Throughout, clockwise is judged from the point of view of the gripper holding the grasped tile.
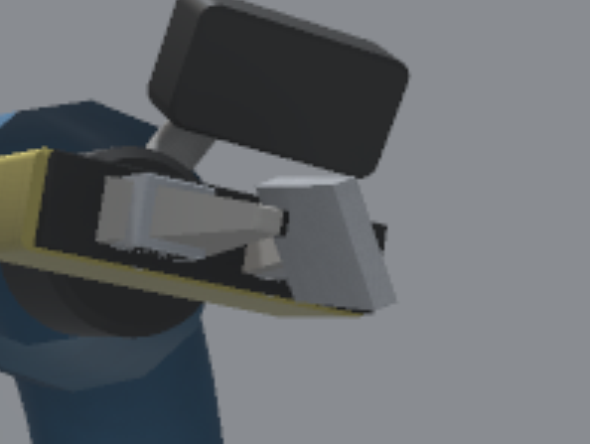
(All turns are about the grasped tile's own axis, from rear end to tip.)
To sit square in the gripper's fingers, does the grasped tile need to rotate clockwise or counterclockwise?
counterclockwise
